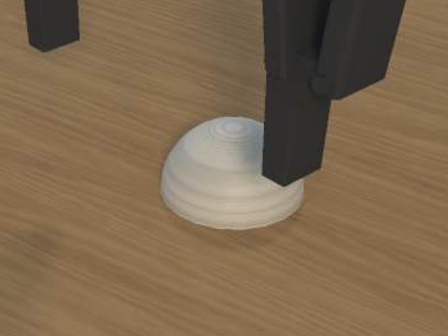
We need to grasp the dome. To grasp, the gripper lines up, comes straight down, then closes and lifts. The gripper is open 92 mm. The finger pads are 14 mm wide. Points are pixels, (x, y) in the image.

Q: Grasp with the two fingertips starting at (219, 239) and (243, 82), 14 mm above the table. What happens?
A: It slips out of the fingers as they lift.
